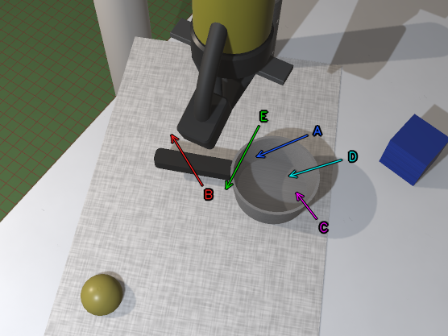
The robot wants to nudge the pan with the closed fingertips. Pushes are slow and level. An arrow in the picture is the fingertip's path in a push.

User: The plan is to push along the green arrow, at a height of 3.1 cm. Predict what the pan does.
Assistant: It slides, and turns counterclockwise by about 30° (seen from above).
